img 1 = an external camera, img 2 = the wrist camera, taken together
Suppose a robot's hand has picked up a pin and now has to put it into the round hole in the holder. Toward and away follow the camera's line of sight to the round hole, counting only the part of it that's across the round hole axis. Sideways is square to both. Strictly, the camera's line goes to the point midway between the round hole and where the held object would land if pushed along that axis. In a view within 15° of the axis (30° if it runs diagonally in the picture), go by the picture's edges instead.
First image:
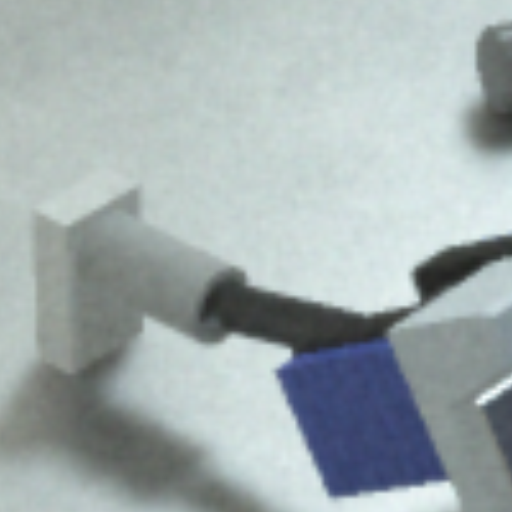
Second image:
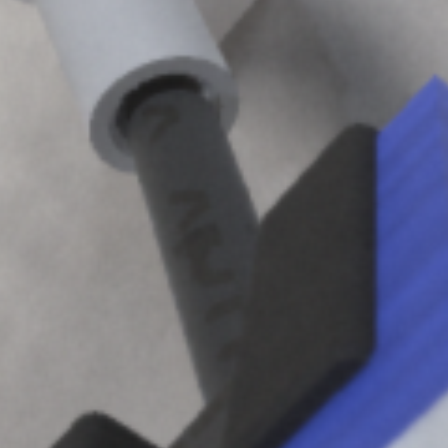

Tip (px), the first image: [234, 308]
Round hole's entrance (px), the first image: [221, 306]
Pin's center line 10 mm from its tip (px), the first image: [286, 320]
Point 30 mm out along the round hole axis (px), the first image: [373, 382]
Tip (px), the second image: [174, 130]
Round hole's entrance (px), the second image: [166, 118]
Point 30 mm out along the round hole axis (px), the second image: [301, 415]
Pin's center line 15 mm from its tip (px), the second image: [214, 250]
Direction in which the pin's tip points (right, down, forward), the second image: [-0.30, -0.63, 0.72]
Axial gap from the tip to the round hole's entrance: 2.2 mm
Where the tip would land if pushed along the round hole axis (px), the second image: [165, 111]
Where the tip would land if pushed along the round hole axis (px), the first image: [223, 302]
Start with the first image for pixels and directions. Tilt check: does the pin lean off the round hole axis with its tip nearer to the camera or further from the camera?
Further
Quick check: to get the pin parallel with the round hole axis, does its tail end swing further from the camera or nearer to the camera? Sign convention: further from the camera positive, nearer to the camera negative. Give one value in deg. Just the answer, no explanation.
5
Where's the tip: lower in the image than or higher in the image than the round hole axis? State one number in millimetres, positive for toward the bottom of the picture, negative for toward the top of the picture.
-0.7
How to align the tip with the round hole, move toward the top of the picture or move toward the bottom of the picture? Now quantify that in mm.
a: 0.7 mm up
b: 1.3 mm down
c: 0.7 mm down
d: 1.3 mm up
c
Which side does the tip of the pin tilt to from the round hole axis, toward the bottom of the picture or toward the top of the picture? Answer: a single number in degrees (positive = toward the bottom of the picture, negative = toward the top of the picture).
10
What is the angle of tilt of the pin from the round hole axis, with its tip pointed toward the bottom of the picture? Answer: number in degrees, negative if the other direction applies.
10
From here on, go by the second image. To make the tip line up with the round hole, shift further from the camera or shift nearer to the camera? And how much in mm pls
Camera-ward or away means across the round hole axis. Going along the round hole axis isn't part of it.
0.7 mm further
